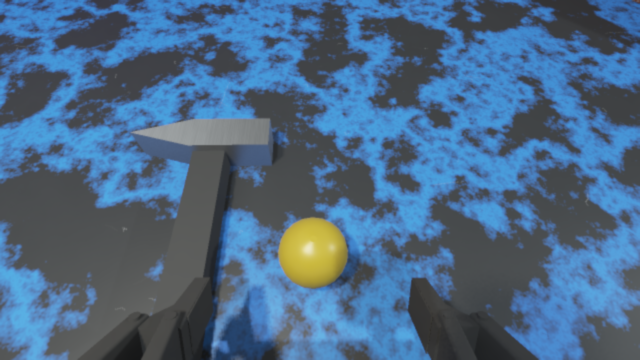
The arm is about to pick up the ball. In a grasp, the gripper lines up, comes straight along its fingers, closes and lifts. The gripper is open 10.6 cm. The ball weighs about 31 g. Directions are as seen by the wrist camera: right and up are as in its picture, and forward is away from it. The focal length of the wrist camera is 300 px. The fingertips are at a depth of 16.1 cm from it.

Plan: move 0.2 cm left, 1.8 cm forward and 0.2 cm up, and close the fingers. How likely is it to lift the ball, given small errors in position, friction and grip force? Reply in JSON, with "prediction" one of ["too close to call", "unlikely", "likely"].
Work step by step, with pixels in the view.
Open fingertips: (219, 279) and (397, 279)
Their height above the table: 3.7 cm
Way in: clear.
Between the pads: nothing. They close 0.2 cm short of it.
Answer: {"prediction": "unlikely"}
